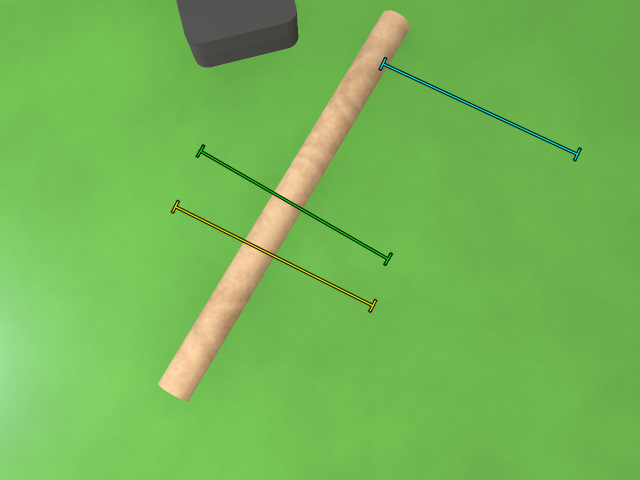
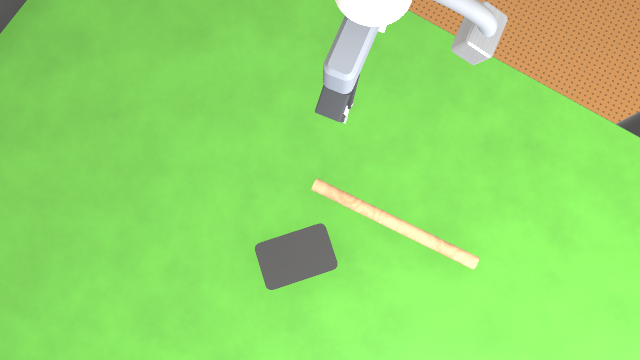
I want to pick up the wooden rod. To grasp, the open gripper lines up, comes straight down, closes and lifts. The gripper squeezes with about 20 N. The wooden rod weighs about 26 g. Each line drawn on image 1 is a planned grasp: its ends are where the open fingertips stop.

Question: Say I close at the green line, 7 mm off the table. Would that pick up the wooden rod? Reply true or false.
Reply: true
